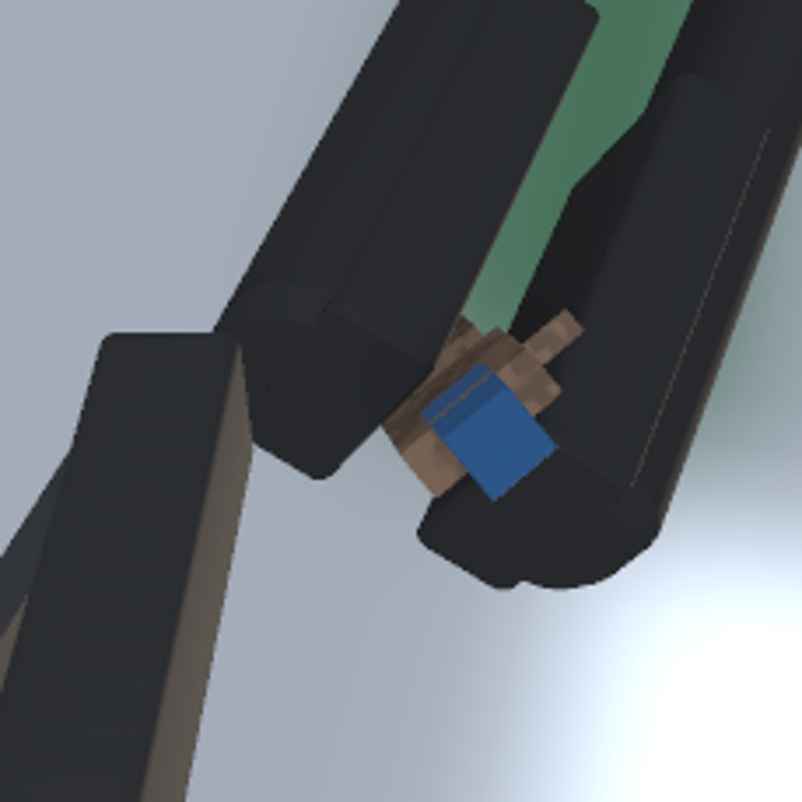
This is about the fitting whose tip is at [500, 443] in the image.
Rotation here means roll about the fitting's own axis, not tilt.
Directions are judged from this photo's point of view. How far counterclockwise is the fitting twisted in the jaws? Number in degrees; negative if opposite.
-18
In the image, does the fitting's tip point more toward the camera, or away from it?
Toward
